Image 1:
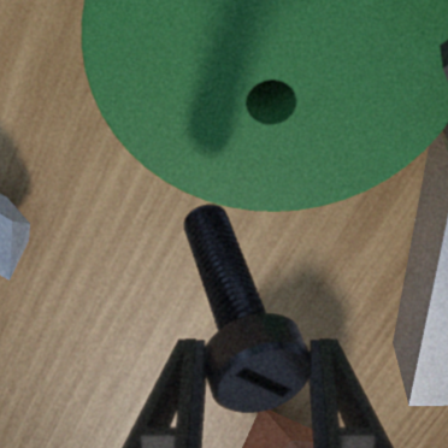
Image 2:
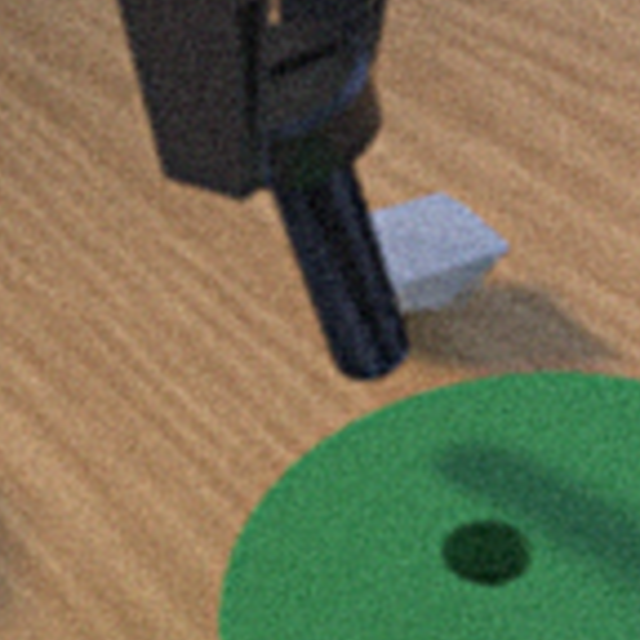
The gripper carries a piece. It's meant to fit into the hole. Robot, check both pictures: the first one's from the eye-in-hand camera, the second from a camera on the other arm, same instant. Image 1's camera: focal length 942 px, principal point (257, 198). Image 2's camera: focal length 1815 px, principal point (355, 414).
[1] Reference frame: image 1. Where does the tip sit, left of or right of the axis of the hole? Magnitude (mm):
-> left, 13 mm
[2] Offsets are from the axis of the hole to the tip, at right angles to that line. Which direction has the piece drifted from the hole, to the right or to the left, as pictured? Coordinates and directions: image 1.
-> It has drifted to the left.
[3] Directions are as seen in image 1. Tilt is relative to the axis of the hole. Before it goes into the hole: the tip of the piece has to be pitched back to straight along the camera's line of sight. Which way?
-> Away from the lens
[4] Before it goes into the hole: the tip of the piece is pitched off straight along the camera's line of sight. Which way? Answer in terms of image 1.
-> Toward the lens
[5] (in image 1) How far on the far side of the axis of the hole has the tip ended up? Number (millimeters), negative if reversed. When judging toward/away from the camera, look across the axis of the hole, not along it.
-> +17
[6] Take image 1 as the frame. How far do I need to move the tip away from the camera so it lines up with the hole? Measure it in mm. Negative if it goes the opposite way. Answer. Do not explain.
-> -17
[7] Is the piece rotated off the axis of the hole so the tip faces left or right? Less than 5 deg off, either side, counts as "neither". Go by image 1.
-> left
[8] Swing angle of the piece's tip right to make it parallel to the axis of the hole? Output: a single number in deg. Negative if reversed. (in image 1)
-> +12
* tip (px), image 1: (205, 220)
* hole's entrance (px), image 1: (271, 102)
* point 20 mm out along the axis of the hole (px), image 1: (280, 165)
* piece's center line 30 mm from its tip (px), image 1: (254, 355)
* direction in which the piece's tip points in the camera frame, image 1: [-0.28, -0.64, 0.72]
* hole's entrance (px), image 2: (487, 552)
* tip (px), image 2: (372, 353)
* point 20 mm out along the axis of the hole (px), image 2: (494, 385)
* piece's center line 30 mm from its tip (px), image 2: (292, 118)
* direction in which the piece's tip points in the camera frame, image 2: [0.23, 0.63, 0.74]
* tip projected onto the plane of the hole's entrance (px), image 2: (373, 423)
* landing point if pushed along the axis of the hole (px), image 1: (204, 191)
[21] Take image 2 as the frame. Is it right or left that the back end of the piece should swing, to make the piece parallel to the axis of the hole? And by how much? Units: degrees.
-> right, 12 deg
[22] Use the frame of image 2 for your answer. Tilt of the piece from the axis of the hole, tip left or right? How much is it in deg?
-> right, 12 deg
